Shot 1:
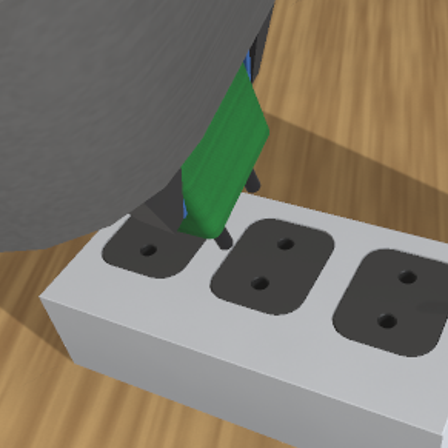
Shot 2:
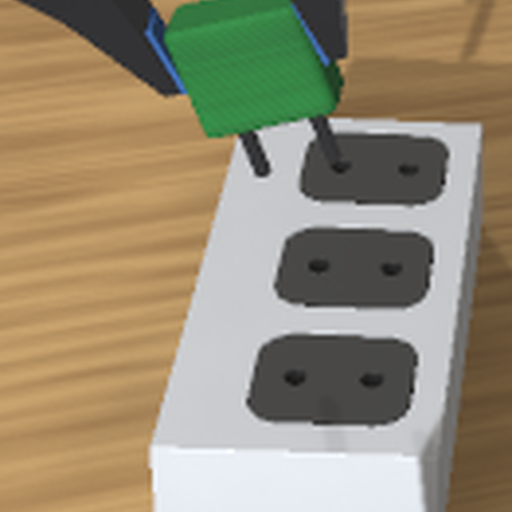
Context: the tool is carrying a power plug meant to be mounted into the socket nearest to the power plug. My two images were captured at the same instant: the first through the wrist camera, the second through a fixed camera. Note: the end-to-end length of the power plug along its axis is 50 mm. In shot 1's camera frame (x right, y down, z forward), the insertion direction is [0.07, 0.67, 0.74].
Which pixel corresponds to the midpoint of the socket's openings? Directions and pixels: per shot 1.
[273, 262]
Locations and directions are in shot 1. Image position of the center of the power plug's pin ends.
[240, 215]
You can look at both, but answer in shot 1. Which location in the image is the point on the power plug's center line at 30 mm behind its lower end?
[204, 149]
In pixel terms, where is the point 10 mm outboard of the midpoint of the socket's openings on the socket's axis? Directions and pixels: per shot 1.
[270, 240]
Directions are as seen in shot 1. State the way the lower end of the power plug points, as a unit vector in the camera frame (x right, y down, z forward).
[0.21, 0.43, 0.88]
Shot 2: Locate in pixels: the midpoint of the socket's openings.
[355, 266]
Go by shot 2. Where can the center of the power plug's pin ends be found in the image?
[299, 166]
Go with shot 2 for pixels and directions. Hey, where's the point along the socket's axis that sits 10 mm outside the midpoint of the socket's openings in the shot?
[354, 237]
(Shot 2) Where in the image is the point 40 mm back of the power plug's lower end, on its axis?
[246, 39]
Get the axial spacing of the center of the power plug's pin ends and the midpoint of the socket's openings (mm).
32.3 mm
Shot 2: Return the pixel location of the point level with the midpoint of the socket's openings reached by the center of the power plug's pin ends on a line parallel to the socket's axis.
[303, 264]
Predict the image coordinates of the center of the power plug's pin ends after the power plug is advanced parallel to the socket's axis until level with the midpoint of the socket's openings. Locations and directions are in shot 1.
[253, 292]
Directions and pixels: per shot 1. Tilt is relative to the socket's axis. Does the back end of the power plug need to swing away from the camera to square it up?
Yes
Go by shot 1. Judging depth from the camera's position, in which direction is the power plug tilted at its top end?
Toward the camera's position
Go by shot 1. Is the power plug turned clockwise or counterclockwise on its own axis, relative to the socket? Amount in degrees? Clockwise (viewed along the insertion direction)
0 degrees
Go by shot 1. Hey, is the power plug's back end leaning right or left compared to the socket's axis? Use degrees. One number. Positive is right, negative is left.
-11
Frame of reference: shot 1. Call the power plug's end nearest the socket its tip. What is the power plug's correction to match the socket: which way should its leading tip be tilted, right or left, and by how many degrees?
Left, 11 degrees
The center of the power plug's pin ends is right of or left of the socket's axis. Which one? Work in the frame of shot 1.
Left
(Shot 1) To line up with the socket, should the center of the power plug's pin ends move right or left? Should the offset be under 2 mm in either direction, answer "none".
Right
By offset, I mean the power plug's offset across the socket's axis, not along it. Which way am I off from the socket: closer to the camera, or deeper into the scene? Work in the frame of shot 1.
Closer to the camera.
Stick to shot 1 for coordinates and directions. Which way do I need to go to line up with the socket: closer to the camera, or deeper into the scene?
Deeper into the scene.
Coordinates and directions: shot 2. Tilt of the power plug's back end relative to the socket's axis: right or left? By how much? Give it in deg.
Left, 17 degrees
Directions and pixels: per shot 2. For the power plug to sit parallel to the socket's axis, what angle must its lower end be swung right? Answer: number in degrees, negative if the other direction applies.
-17
